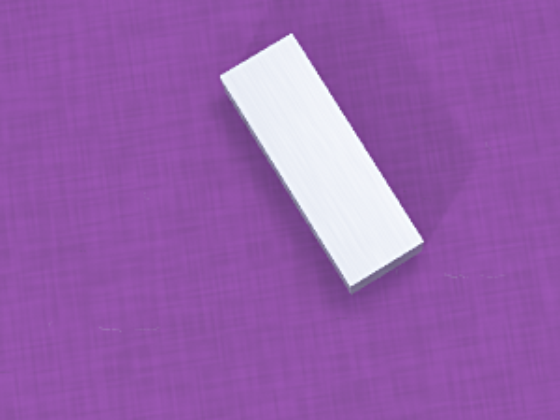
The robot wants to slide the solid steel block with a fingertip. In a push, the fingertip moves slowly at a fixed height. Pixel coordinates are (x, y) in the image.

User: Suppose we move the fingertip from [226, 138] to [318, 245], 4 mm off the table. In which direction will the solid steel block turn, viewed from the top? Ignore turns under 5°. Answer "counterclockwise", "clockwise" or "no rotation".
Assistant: no rotation
